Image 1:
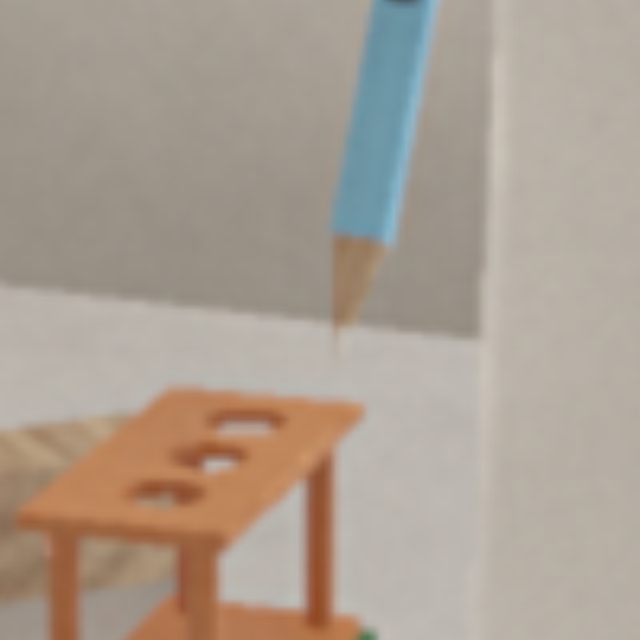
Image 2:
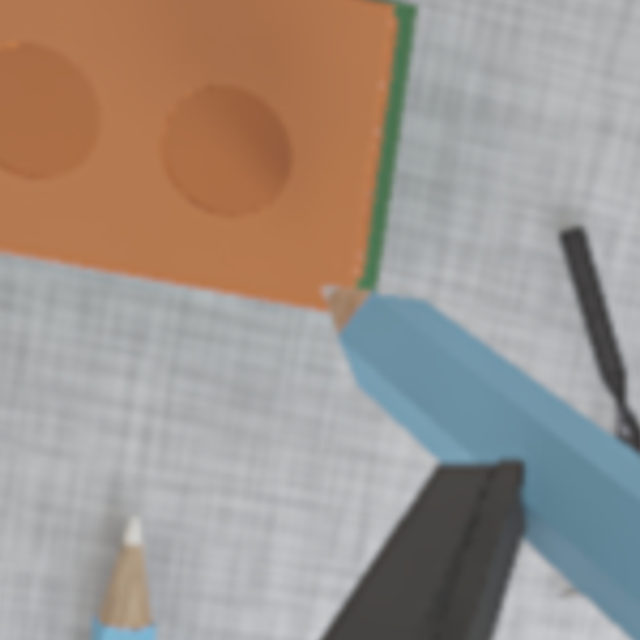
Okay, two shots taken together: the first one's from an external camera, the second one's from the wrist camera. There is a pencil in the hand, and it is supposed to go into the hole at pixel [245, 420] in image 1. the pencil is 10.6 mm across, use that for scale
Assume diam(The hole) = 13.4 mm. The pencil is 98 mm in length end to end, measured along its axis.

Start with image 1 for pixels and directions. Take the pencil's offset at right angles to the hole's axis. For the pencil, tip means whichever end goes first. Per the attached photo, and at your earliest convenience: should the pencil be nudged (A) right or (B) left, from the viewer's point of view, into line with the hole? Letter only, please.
B

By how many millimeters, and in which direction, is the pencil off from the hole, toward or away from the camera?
8 mm away from the camera

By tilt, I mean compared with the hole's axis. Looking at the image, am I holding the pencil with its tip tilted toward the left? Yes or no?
Yes

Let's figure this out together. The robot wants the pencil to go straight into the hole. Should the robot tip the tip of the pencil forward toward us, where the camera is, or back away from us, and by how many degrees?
Back away from us, 19.2 degrees.

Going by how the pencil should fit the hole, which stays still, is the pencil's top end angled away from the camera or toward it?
The top end is angled 19.2 degrees away from the camera.

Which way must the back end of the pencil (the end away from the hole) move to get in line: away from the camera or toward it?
Toward it
